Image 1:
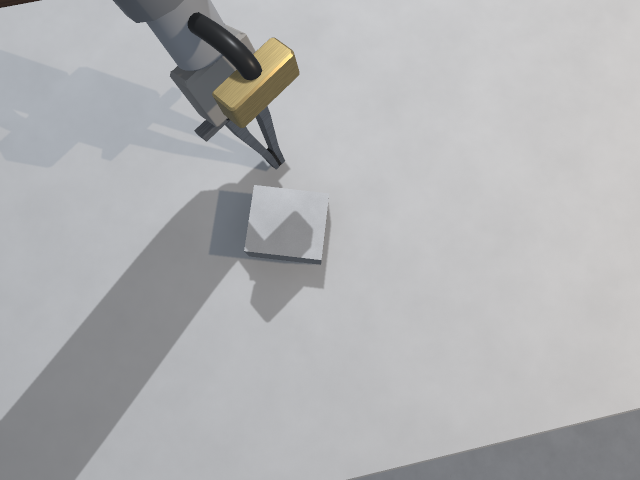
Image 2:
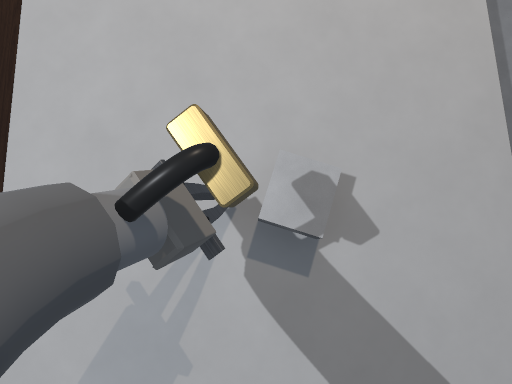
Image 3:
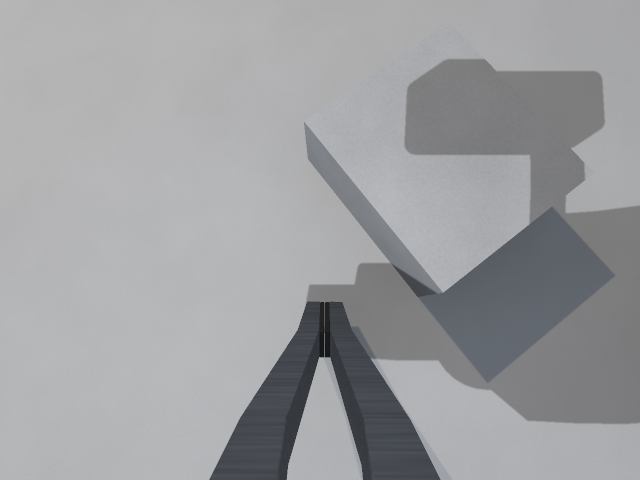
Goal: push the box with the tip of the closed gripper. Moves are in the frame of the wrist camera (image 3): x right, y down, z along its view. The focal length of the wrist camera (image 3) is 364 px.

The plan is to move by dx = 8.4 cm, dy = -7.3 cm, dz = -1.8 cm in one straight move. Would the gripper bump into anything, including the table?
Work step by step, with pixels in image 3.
Path of the gripper's tip: (324, 314) to (601, 88)
Height above the table: 0.7 cm to 3.7 cm
After 2.5 cm, a finger hits the box at (398, 256).
Answer: Yes.

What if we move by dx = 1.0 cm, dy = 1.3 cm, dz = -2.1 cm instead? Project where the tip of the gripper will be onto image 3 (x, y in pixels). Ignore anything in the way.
(360, 372)

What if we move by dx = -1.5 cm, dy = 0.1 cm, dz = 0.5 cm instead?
(283, 314)

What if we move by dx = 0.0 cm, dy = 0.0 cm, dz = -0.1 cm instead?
(324, 314)
